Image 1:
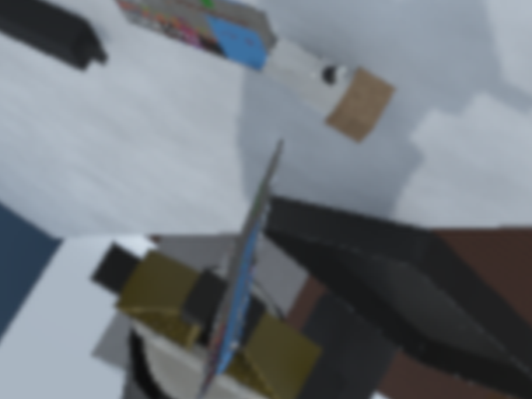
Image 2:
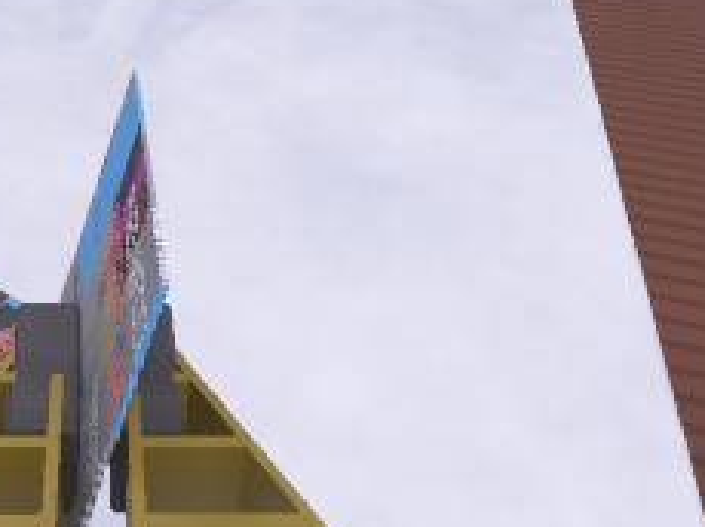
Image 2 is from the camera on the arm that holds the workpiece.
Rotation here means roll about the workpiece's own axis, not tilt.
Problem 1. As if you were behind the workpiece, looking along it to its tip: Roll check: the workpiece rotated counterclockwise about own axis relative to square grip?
No
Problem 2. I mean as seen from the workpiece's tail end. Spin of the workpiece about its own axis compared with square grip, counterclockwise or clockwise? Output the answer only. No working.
Clockwise
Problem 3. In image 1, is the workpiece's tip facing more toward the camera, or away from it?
Toward
